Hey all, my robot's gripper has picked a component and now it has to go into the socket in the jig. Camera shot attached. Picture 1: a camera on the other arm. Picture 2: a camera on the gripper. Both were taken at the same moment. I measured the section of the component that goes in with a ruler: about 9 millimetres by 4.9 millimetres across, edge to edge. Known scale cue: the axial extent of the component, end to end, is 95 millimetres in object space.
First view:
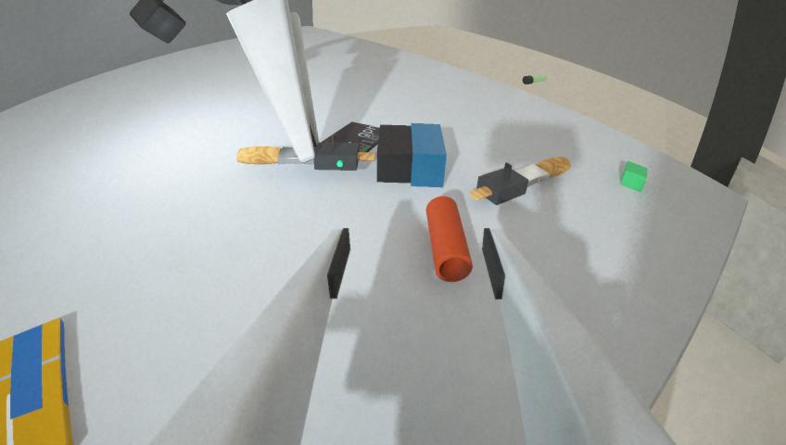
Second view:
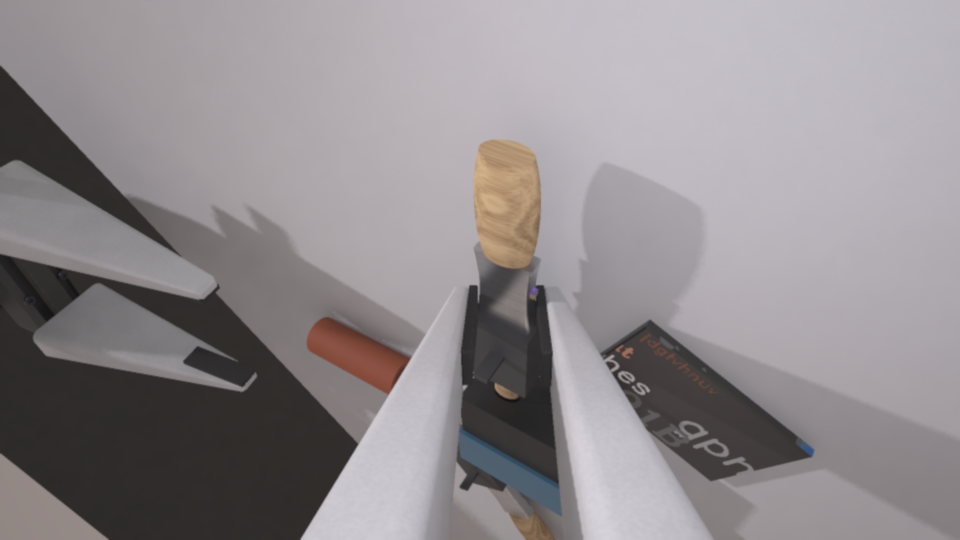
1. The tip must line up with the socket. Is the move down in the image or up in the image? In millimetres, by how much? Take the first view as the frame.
up, 0.1 mm
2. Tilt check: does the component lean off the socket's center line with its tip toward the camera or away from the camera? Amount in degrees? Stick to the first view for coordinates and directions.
0°
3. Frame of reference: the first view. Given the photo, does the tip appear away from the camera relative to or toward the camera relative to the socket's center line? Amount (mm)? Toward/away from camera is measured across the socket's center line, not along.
0.0 mm
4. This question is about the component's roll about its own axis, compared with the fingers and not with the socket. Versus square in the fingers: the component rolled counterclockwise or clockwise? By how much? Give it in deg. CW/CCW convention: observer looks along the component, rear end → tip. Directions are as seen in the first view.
clockwise, 30°
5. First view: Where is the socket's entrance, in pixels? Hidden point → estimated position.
[377, 156]
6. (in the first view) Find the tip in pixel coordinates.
[375, 156]
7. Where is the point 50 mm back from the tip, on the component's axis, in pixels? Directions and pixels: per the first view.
[302, 155]
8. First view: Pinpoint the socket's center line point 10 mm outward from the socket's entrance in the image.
[362, 156]
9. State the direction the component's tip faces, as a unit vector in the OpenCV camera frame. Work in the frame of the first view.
[1.00, 0.03, 0.00]
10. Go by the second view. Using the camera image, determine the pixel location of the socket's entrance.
[507, 393]
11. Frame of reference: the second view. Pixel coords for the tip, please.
[507, 391]
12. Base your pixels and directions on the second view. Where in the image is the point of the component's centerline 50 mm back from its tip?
[506, 293]
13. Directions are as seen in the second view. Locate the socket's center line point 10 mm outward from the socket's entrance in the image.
[507, 377]
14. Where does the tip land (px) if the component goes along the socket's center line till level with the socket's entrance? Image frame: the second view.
[507, 393]
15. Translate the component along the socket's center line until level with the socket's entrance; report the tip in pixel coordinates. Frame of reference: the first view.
[377, 157]
